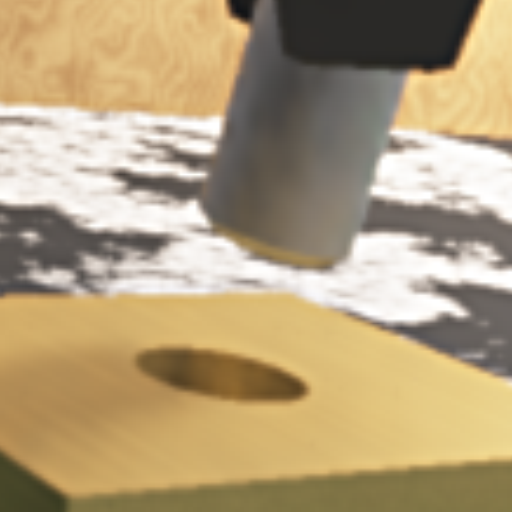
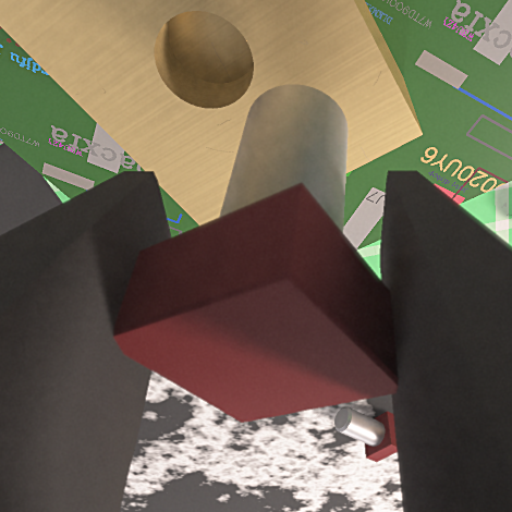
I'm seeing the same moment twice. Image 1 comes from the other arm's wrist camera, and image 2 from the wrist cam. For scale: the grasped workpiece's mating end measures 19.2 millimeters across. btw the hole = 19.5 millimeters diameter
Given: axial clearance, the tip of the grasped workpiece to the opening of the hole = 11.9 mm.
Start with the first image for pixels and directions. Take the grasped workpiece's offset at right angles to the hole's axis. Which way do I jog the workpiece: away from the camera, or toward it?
toward
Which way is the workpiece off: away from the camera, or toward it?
away
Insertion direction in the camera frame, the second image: [-0.03, -0.67, 0.74]
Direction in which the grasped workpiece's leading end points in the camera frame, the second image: [0.06, -0.76, 0.65]
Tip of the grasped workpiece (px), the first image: (270,242)
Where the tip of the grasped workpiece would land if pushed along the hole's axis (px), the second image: (299,96)
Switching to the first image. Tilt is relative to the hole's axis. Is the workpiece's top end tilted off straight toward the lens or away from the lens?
Toward the lens, 3 degrees.
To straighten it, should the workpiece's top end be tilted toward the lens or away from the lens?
Away from the lens, 3 degrees.
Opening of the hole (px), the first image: (220,374)
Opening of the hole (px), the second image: (204,62)
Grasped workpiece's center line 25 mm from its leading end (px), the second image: (283,216)
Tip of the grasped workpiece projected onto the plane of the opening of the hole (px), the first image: (256,336)
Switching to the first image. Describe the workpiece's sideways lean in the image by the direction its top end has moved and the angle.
Right, 8°
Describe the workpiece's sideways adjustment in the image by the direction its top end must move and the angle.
Left, 8°
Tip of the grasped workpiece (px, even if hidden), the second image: (298,123)
